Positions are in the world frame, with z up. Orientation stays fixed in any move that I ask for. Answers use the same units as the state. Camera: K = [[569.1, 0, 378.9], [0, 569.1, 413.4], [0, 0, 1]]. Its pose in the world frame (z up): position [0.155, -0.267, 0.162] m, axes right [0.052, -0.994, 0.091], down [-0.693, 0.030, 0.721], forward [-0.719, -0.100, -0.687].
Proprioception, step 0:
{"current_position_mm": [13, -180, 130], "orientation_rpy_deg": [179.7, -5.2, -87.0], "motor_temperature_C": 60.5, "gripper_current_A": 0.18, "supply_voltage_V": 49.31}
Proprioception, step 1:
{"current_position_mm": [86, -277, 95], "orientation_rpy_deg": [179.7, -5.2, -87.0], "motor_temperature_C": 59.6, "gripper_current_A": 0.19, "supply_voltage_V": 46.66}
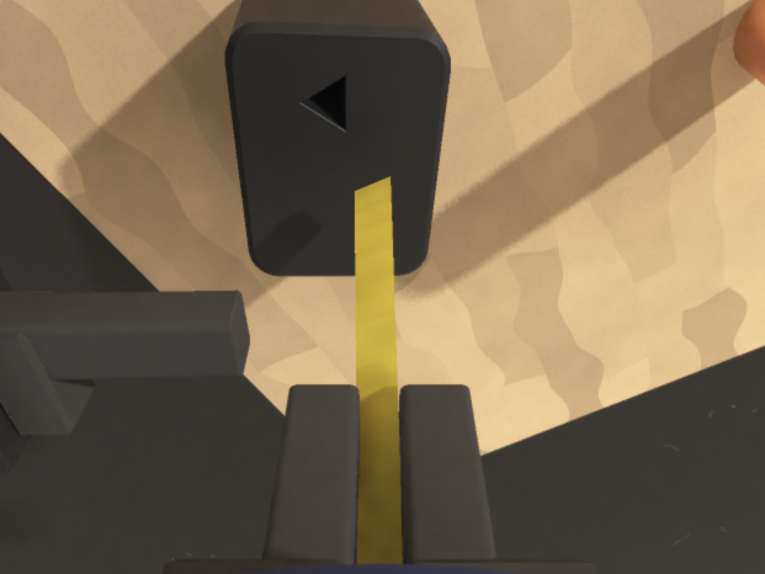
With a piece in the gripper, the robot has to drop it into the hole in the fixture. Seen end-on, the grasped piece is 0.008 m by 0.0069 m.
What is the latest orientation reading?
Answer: [179.7, -5.2, -87.0]

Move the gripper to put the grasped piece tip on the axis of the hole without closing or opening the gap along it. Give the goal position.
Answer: [98, -268, 95]

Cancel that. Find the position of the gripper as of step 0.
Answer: [13, -180, 130]
